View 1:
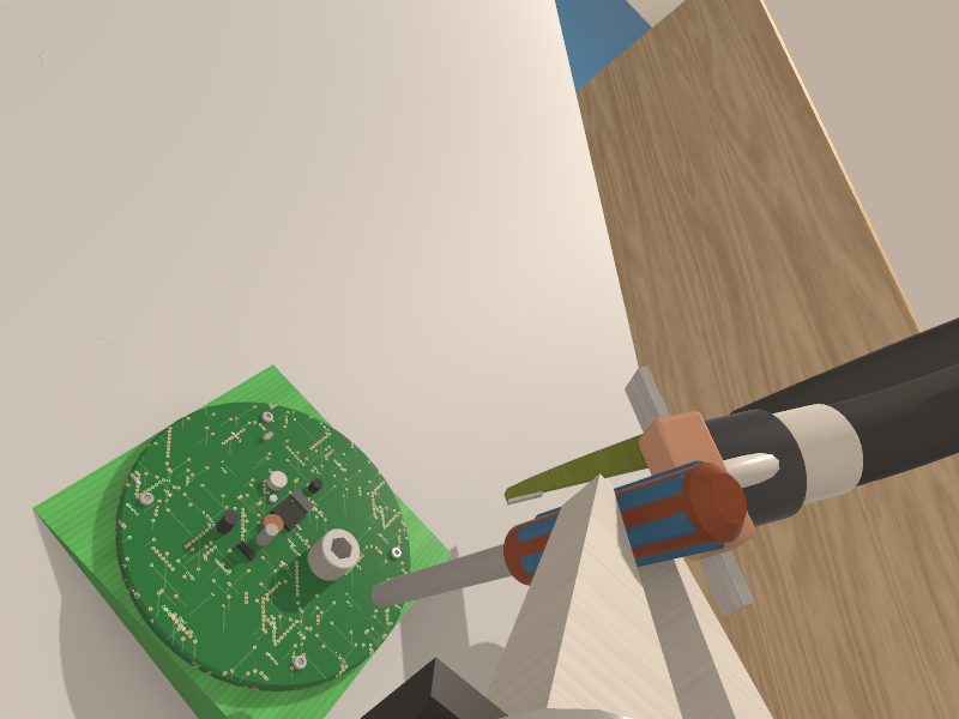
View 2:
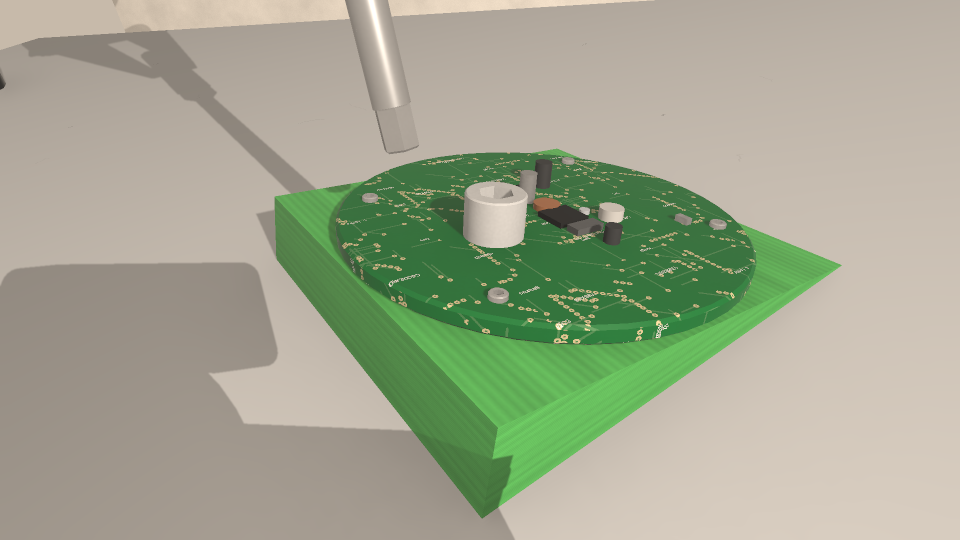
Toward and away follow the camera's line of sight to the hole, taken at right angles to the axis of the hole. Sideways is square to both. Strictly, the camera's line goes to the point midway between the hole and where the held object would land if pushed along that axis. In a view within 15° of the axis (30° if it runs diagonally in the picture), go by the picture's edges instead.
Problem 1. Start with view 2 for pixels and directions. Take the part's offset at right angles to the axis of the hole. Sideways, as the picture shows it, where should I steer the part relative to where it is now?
Further right
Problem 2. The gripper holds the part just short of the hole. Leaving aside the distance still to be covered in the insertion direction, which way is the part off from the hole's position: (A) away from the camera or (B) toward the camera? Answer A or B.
B
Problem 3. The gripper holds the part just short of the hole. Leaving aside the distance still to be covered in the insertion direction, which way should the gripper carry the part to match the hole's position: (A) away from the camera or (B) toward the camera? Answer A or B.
A
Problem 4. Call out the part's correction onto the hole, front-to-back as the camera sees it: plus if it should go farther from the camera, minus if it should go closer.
+3.3 mm
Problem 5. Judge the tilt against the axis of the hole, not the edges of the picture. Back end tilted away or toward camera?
away
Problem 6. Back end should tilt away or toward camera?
toward
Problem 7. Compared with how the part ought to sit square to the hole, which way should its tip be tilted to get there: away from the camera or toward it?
Away from the camera
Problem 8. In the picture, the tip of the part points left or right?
right
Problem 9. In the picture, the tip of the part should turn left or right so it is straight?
left
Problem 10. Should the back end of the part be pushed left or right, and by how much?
Right, 13°
